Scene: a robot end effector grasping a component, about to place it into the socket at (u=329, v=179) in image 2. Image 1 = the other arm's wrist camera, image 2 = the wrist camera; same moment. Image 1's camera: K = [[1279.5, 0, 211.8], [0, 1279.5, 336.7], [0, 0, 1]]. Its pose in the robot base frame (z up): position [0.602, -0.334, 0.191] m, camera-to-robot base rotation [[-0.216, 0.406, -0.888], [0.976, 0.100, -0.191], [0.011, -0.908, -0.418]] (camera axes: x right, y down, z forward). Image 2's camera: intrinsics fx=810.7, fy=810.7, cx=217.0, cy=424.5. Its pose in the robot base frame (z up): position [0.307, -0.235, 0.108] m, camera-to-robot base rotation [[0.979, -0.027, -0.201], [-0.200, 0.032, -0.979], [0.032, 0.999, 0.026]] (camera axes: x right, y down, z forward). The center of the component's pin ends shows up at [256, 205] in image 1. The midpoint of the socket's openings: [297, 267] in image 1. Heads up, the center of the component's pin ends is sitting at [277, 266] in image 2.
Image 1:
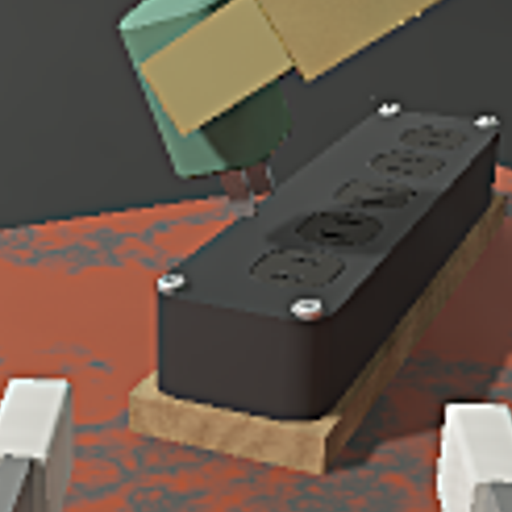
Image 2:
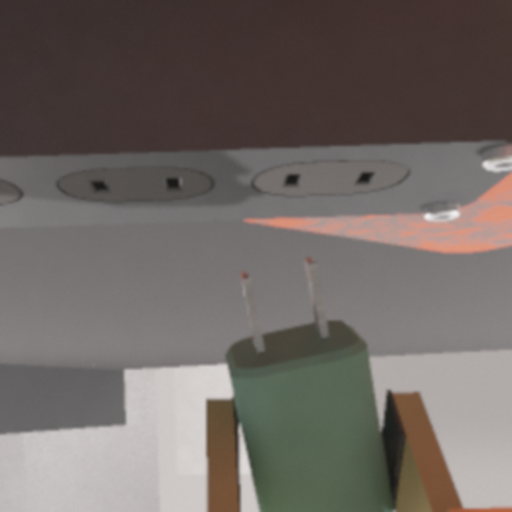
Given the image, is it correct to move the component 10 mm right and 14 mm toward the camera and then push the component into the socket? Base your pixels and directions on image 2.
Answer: Not yet. Tilt the component's tail end 8 degrees left and 19 degrees toward the camera, pivoting on its tip. Then make that move, and slide it straight in.
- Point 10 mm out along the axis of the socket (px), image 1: [298, 231]
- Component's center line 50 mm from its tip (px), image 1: [189, 25]
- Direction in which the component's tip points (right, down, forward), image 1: [0.34, 0.84, 0.43]
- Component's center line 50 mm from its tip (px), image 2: [321, 499]
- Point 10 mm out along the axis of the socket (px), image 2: [331, 237]
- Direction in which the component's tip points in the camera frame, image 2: [-0.21, -0.92, -0.33]
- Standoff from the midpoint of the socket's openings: 12 mm
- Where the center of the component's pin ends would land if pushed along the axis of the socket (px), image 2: [275, 202]
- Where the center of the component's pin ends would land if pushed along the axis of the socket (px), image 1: [255, 248]
